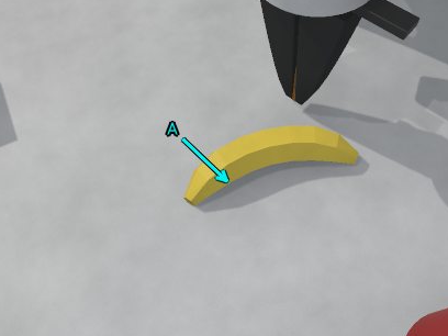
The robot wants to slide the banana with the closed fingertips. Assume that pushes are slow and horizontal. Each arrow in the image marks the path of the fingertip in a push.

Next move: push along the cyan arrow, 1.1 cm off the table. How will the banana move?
It slides, and turns counterclockwise by about 25° (seen from above).
